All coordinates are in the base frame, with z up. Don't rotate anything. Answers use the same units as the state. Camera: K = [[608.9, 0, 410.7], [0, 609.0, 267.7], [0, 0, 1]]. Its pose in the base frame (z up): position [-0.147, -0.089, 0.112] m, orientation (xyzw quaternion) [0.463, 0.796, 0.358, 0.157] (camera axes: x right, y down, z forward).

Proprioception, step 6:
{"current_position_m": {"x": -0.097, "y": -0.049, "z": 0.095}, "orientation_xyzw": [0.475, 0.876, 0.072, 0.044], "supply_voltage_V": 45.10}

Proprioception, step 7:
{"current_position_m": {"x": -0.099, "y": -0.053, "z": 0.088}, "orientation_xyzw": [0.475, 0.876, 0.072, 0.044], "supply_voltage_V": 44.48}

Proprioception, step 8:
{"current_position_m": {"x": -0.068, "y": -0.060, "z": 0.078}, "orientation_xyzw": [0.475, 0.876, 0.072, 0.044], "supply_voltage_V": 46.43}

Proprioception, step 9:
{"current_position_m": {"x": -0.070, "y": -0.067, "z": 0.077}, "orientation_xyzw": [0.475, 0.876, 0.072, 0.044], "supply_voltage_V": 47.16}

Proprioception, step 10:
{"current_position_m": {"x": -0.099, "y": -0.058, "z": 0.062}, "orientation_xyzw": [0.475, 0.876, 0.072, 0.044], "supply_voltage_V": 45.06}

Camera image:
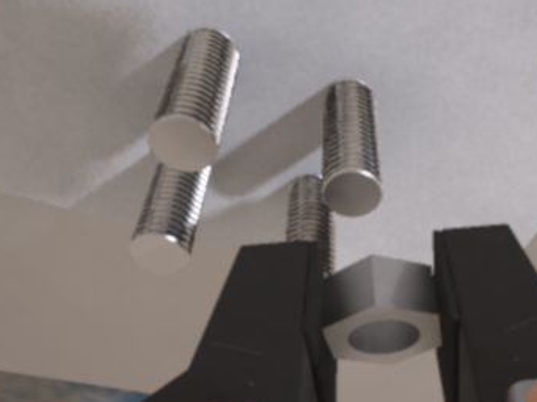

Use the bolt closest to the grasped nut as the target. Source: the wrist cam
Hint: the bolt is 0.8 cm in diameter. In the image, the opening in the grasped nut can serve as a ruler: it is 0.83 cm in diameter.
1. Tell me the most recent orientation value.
[0.475, 0.876, 0.072, 0.044]

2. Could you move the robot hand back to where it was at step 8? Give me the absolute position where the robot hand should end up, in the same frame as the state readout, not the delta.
{"x": -0.068, "y": -0.060, "z": 0.078}

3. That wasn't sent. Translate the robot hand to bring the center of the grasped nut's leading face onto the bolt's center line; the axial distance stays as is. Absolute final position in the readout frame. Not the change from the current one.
{"x": -0.102, "y": -0.063, "z": 0.062}
